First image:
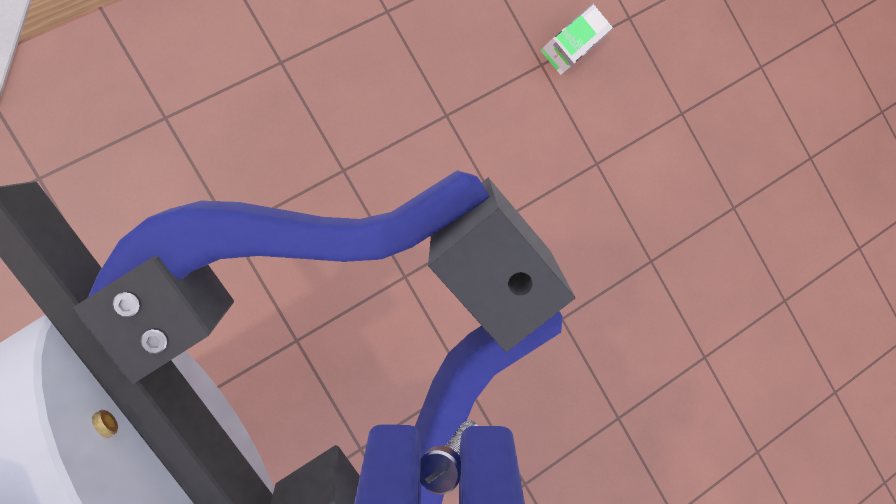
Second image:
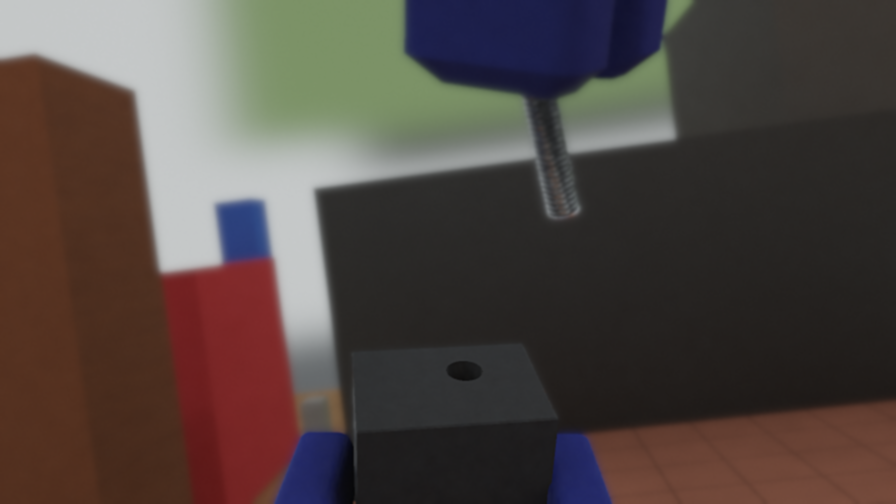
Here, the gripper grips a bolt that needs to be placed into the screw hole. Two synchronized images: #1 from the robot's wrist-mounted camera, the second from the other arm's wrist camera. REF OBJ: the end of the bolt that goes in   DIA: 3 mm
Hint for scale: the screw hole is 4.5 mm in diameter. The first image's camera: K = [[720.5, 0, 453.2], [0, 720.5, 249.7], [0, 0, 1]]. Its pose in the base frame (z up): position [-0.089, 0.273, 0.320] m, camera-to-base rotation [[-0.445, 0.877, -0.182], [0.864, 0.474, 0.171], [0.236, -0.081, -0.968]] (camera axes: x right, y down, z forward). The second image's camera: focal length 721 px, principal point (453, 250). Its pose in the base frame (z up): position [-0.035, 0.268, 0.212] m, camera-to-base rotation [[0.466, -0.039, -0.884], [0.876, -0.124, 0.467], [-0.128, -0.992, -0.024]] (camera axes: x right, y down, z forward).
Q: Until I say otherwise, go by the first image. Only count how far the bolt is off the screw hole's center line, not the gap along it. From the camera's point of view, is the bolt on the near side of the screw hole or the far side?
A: The far side.
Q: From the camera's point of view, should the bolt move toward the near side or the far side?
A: Toward the near side.
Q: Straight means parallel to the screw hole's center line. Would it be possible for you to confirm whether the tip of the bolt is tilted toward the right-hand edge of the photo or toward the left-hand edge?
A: It is tilted toward the right-hand edge.
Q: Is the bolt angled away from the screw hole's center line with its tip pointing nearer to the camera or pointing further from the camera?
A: further
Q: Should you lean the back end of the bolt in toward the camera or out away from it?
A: away
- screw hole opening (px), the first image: (520, 283)
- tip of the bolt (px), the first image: (470, 429)
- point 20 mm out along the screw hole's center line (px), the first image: (532, 323)
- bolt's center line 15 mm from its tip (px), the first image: (444, 464)
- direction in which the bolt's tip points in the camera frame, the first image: [0.24, -0.06, 0.97]
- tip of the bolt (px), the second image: (563, 211)
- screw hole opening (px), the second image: (464, 370)
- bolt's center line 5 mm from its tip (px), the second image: (552, 160)
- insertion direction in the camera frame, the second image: [-0.04, 0.92, 0.39]
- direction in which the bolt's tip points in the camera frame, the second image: [0.26, 0.84, 0.48]
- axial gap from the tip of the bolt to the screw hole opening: 26.7 mm
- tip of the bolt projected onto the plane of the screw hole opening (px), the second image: (538, 458)
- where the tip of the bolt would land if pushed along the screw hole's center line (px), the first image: (465, 358)
